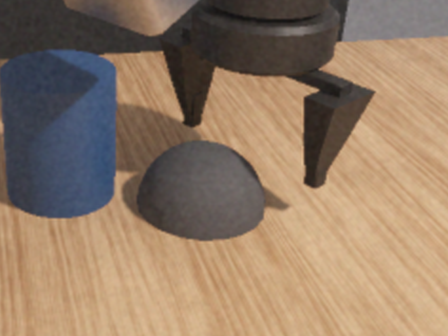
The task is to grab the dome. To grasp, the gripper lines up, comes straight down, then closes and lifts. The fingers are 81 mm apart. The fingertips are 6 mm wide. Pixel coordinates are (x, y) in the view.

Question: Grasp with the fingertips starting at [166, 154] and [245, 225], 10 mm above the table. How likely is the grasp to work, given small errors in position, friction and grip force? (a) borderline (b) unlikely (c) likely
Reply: c
